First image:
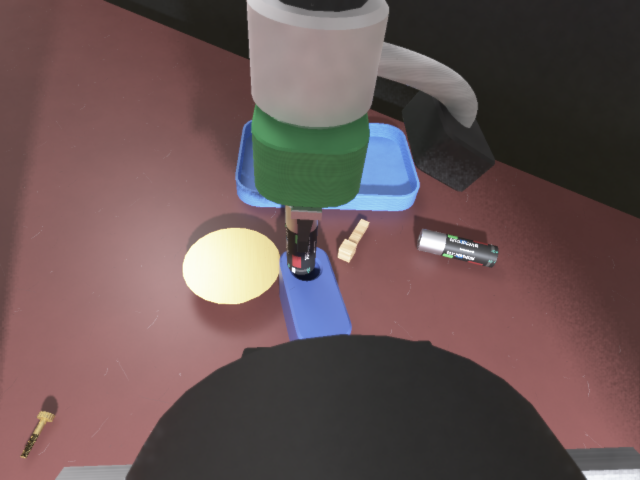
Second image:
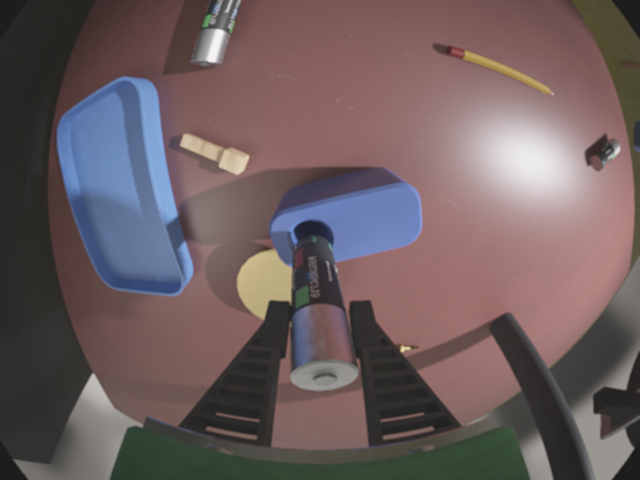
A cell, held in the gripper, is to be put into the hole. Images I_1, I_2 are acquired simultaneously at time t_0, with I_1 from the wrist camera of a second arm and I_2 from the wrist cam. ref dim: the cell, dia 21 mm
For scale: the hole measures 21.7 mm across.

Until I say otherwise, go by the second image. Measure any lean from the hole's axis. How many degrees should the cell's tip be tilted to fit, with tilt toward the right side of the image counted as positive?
4°
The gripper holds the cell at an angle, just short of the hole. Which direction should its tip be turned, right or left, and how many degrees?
Right, 4 degrees
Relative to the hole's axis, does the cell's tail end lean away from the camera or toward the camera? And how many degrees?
Away, 1 degree
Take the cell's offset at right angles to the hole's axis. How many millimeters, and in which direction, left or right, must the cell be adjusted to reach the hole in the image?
2 mm, left
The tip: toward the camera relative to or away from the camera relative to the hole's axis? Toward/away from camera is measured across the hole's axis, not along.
Away
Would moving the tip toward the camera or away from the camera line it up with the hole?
Toward
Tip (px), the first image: [301, 262]
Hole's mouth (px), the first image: [306, 267]
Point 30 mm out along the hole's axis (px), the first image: [308, 241]
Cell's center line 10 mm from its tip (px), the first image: [301, 255]
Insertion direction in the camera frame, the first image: [-0.08, 0.66, 0.75]
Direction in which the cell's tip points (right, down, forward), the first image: [-0.05, 0.60, 0.80]
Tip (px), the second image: [312, 252]
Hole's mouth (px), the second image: [310, 239]
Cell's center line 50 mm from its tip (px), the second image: [319, 328]
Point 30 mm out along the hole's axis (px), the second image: [308, 272]
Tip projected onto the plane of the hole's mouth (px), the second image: [313, 246]
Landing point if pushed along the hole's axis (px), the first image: [300, 268]
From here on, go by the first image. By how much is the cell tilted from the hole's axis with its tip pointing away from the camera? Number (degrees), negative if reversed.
4
